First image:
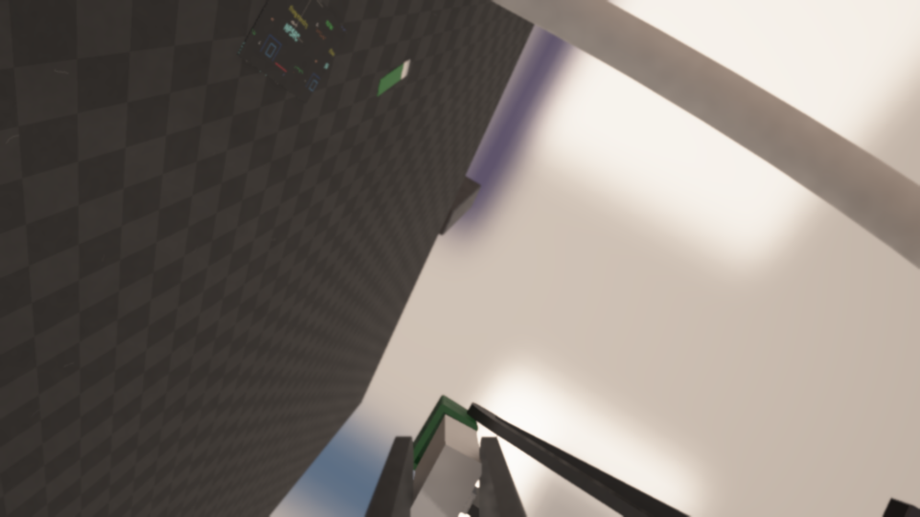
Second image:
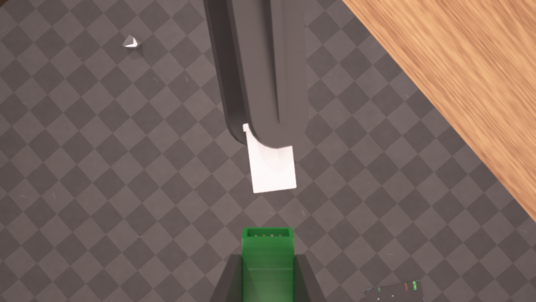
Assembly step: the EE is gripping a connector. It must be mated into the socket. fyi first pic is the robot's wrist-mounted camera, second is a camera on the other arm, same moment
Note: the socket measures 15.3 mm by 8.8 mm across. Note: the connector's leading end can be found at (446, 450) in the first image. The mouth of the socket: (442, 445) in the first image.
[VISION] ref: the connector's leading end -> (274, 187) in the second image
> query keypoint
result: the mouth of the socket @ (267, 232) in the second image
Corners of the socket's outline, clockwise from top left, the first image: (443, 411), (471, 429), (441, 480), (413, 462)
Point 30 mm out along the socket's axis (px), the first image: (441, 474)
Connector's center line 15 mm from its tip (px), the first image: (445, 474)
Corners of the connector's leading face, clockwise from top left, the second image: (253, 187), (293, 182), (296, 188), (253, 193)
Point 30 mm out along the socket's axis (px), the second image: (267, 150)
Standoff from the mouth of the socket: 16.4 mm
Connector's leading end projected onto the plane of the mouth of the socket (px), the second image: (274, 232)
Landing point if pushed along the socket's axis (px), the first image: (446, 437)
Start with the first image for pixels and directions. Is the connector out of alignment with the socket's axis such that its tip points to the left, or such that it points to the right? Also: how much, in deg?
0 degrees
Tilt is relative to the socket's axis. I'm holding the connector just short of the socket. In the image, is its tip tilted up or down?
Up
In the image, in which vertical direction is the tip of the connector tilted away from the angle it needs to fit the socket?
Up
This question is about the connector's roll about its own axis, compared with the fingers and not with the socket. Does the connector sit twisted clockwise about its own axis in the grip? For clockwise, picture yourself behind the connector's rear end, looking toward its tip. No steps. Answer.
Yes
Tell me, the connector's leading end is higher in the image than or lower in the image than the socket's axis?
Higher
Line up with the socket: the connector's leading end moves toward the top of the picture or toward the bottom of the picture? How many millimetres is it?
2.1 mm down
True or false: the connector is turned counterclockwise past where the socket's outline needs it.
True
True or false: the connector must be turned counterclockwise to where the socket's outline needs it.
False
